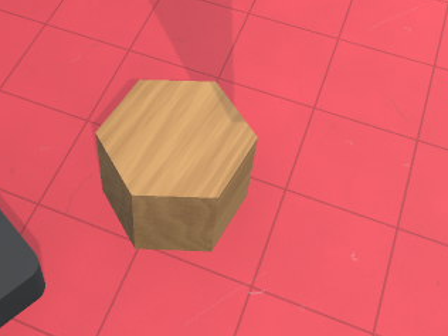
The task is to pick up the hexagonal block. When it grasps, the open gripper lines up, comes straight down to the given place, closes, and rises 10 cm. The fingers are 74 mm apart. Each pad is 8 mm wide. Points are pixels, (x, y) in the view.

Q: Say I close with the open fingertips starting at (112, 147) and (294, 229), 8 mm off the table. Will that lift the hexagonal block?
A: Yes
